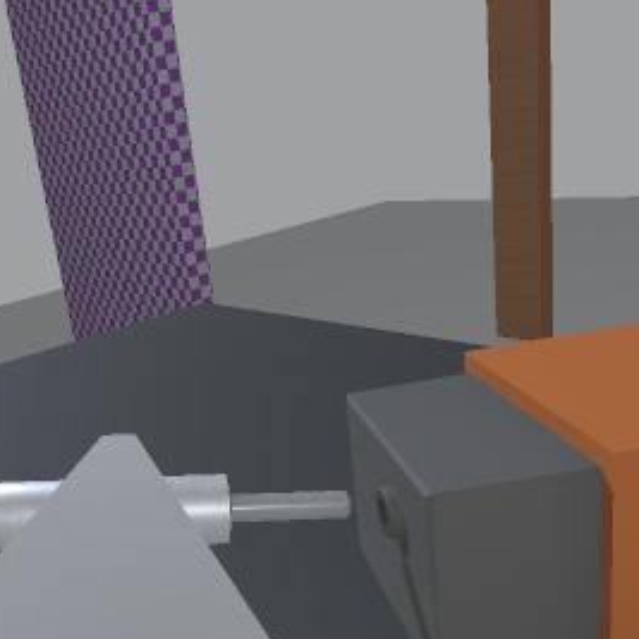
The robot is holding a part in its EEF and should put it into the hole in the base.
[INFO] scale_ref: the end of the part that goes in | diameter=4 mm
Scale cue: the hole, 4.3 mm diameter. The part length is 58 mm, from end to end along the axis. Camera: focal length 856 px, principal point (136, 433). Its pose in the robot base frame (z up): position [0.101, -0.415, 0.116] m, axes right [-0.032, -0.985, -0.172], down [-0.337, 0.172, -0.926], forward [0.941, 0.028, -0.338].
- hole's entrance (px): (383, 513)
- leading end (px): (349, 503)
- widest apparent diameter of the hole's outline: 30 px
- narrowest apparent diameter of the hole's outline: 7 px
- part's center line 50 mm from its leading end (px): (7, 516)
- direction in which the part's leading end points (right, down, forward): [1.00, -0.04, 0.00]
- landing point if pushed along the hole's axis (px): (374, 499)
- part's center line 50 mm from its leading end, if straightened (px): (15, 558)
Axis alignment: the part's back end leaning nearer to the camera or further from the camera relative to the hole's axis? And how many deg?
nearer, 3.9°
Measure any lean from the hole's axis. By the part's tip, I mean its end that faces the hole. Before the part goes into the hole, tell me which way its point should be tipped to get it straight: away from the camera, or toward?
Toward
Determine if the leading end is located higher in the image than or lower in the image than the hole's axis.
higher
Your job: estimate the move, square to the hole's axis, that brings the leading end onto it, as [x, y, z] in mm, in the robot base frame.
[-4.6, 0.1, 0.0]
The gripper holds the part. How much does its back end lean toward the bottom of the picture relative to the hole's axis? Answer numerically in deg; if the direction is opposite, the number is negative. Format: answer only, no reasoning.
-6.9
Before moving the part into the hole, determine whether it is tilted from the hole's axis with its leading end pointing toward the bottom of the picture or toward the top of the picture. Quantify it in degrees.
down, 6.9°
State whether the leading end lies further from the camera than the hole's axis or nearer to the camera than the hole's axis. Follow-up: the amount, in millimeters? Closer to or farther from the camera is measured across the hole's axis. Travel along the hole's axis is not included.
further, 4.2 mm
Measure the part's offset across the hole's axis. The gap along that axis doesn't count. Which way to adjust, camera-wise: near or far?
Near.
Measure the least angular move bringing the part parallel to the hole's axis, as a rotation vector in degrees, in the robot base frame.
[-8, 0, 0]
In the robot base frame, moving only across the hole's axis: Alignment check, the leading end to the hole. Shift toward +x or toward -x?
-x
